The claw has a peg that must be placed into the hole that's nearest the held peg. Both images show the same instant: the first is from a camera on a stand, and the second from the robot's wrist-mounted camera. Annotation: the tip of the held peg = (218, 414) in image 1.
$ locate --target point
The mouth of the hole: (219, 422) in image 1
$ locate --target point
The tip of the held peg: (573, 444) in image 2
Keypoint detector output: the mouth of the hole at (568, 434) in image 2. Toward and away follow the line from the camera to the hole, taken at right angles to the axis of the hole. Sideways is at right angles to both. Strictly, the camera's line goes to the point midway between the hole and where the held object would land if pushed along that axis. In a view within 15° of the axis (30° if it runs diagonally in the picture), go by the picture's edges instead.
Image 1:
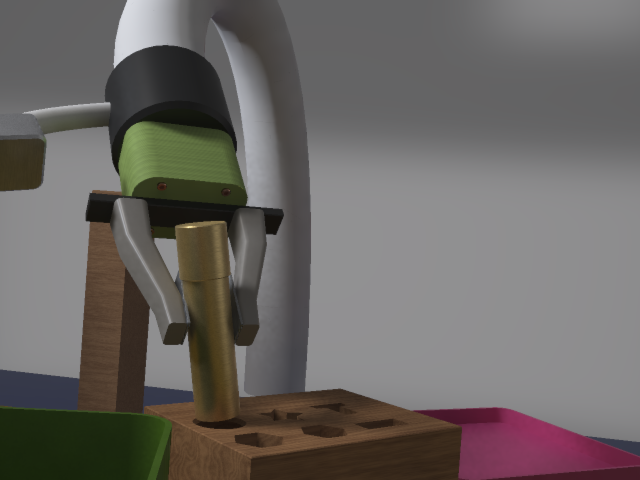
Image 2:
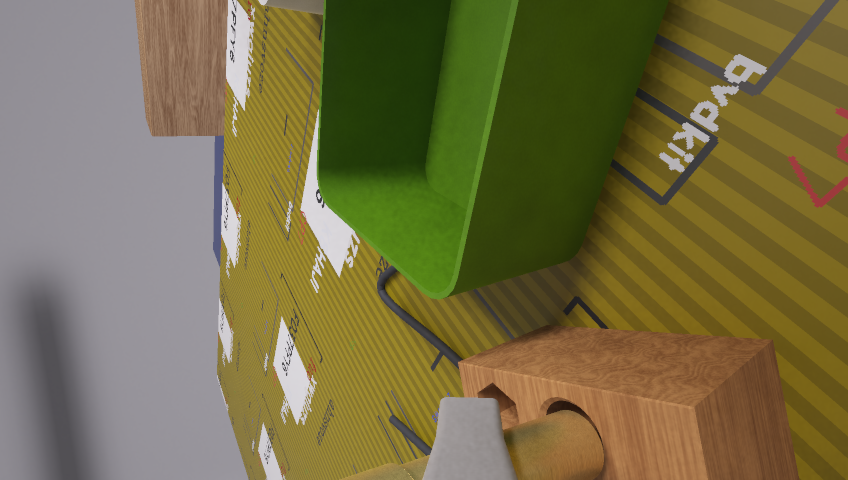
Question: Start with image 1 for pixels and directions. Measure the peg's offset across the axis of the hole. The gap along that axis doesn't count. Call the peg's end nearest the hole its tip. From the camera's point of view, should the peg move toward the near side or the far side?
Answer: Toward the near side.

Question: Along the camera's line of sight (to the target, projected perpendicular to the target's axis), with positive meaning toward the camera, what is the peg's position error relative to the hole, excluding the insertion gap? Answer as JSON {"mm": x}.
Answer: {"mm": -3.6}

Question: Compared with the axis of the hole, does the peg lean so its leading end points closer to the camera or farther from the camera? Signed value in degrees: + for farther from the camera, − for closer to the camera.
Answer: 4

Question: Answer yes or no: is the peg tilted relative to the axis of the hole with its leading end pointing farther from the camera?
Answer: yes

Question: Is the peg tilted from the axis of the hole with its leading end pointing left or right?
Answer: right

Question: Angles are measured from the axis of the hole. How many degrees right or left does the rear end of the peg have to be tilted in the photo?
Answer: 9° right.

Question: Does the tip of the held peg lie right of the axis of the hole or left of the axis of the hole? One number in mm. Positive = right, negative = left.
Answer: -1.0

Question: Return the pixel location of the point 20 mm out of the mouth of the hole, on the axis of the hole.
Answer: (222, 379)

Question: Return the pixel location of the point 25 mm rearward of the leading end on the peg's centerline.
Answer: (213, 362)

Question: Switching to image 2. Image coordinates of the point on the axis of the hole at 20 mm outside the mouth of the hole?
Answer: (529, 461)

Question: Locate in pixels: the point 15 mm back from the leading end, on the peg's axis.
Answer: (543, 457)

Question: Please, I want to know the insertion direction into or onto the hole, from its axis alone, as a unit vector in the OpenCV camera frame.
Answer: [0.80, -0.15, 0.58]

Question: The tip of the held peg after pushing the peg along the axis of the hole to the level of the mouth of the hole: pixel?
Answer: (578, 441)

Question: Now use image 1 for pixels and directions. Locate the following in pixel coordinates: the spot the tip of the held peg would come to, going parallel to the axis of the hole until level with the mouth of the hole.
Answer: (217, 420)

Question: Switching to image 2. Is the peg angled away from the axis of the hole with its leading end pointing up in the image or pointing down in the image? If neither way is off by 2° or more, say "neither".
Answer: down

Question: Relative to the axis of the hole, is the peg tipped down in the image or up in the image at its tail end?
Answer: up
